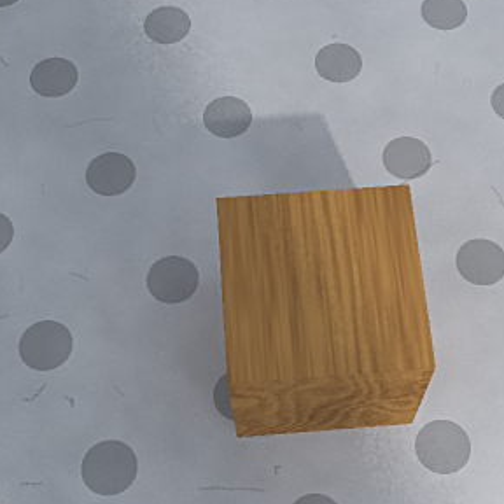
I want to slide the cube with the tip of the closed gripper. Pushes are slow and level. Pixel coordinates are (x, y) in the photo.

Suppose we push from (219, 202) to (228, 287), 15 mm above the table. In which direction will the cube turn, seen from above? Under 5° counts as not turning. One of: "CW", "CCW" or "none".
CCW
